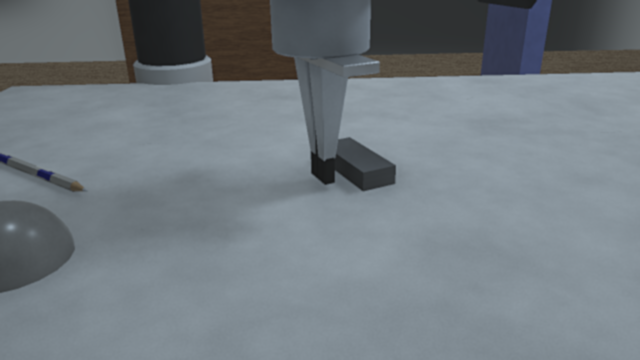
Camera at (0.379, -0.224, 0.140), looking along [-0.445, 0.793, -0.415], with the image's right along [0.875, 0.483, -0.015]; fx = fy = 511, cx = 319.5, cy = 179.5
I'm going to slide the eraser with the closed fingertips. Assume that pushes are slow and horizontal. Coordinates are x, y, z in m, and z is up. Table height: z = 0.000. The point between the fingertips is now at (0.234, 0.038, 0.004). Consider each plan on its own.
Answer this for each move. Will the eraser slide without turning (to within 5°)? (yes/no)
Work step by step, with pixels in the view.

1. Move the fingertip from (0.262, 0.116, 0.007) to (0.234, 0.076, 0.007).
Center of mass: (355, 162)
Path: (406, 143) to (348, 154)
Looking along the push, its line passes 0.013 m right of the center of mass.
Pushing on the right turns it counterclockwise.
Answer: no

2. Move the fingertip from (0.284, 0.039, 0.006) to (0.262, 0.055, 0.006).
Center of mass: (355, 162)
Path: (396, 190) to (373, 174)
The line of the push goes through the center of mass.
That leaves almost no lever to turn it.
Answer: yes

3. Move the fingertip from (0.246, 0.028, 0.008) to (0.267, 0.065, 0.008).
Center of mass: (355, 162)
Path: (331, 182) to (386, 167)
Looking along the push, its line passes 0.021 m right of the center of mass.
Pushing on the right turns it counterclockwise.
Answer: no
